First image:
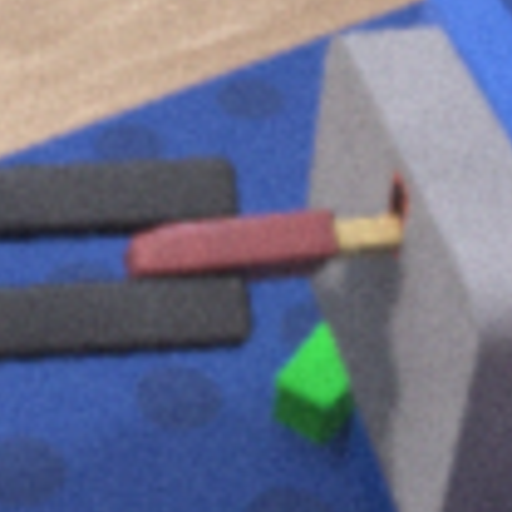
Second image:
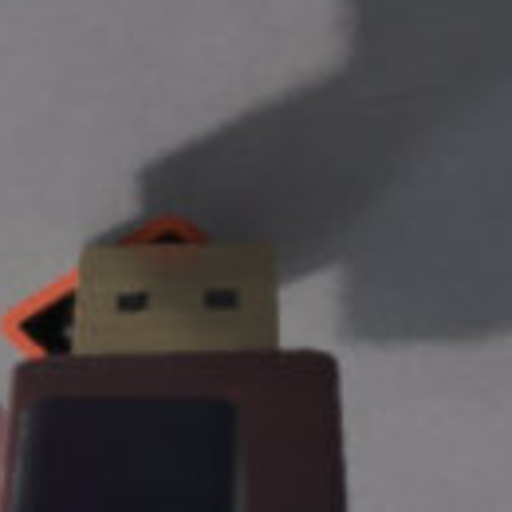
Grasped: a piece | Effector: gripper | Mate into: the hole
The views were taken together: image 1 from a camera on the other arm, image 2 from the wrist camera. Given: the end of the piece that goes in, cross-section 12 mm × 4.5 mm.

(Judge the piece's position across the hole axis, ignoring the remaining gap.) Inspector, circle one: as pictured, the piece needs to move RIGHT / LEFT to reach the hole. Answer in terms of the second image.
Left

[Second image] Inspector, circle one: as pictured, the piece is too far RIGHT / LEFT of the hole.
Right

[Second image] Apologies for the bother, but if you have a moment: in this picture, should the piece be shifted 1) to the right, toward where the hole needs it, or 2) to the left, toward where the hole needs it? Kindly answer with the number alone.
2

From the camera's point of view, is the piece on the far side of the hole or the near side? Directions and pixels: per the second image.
The near side

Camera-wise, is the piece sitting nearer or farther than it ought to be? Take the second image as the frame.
nearer

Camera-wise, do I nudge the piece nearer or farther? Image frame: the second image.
farther

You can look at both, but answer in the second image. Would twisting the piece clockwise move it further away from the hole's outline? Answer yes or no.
Yes

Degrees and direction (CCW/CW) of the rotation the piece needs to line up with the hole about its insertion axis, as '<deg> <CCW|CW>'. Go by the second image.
35 CCW

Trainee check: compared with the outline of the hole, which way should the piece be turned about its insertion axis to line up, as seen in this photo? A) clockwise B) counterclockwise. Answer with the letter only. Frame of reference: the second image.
B
